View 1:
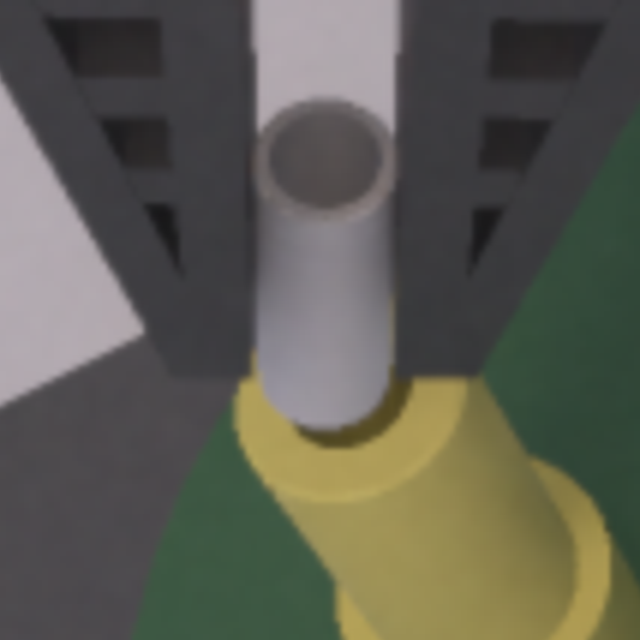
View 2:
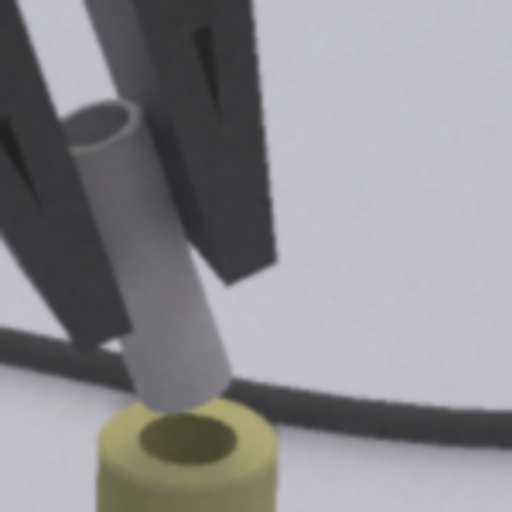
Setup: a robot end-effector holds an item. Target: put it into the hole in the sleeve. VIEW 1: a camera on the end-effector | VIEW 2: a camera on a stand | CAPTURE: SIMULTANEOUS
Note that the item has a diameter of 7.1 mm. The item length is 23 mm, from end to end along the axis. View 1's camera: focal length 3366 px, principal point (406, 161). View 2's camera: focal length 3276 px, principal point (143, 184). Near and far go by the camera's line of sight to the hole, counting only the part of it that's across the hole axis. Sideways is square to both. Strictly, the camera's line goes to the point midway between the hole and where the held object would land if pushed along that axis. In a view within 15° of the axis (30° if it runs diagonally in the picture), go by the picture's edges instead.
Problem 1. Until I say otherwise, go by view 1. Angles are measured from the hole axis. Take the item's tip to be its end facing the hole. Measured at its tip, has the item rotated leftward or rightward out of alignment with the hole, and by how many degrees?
Leftward, 14.3°
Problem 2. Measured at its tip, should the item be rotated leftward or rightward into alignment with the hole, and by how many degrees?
Rightward, 14.3°
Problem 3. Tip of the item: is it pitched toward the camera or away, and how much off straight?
Away, 11.7°
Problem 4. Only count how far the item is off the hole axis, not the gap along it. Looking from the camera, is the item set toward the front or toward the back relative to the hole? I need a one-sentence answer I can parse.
It is set toward the front.
